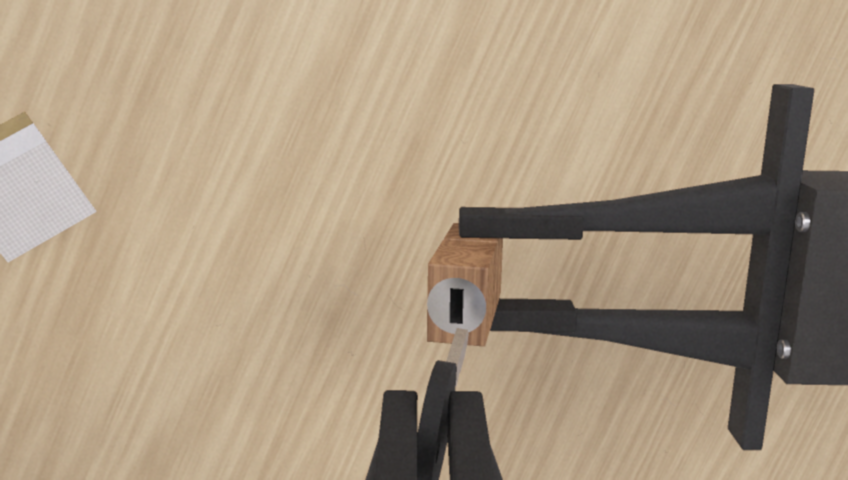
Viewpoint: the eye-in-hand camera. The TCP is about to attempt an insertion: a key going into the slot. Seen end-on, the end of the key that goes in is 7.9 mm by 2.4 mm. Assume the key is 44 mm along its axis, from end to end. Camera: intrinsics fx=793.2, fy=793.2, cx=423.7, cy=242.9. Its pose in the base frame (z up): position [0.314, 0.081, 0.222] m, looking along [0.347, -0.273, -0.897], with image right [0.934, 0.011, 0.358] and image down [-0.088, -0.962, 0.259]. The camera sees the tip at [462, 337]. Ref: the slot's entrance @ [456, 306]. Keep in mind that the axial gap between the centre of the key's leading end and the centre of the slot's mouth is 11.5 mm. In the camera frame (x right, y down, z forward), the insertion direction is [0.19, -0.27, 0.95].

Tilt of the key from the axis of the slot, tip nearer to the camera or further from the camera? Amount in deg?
nearer, 7°
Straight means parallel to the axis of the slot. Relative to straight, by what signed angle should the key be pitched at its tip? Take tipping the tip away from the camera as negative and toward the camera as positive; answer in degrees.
-7°
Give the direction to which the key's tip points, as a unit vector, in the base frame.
[0.53, 0.13, -0.84]
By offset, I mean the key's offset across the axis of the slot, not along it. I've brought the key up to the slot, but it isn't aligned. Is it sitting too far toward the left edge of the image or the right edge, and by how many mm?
The right edge, 3.9 mm
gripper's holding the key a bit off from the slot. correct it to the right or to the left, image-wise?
to the left
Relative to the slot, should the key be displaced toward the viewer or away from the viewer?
Toward the viewer
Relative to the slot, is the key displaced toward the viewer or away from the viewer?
Away from the viewer
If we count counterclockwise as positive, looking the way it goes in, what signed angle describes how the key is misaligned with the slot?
-5°
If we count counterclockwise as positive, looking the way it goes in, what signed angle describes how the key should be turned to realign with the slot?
5°
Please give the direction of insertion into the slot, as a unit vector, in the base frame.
[0.53, 0.00, -0.85]
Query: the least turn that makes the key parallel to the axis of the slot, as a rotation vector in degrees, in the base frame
[-6, 0, -4]
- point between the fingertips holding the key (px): [432, 414]
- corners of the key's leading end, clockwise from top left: [457, 332], [468, 334], [467, 343], [456, 341]
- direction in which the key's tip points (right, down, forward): [0.19, -0.39, 0.90]
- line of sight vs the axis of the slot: 22°
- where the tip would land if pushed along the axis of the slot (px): [469, 318]
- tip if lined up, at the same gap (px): [448, 324]
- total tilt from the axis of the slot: 7°
